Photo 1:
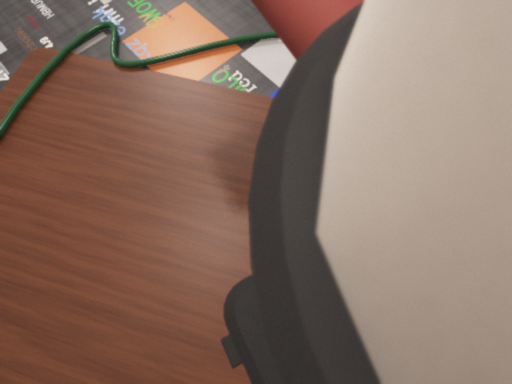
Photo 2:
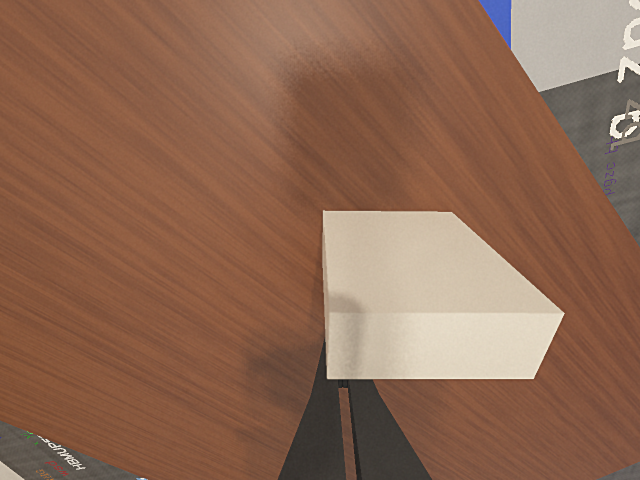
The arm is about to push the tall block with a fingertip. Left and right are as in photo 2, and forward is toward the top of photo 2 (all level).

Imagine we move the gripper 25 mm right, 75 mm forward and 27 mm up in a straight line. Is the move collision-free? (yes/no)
no
